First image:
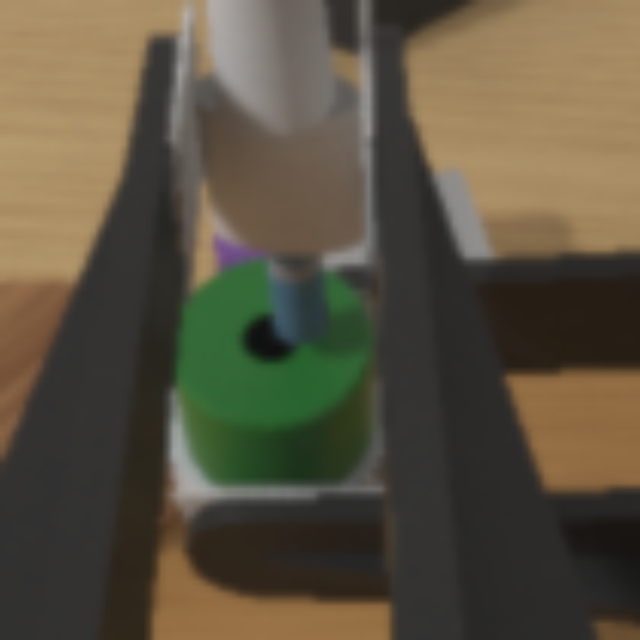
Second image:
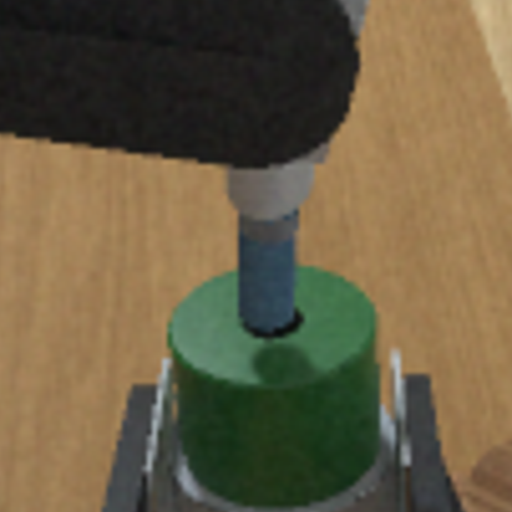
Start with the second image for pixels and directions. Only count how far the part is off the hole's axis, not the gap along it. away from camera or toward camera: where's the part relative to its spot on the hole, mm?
toward camera, 3.1 mm

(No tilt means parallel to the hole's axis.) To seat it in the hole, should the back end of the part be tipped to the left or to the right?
left

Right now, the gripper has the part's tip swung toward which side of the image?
Left

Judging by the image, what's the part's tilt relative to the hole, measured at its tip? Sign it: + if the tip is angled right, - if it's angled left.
-6°
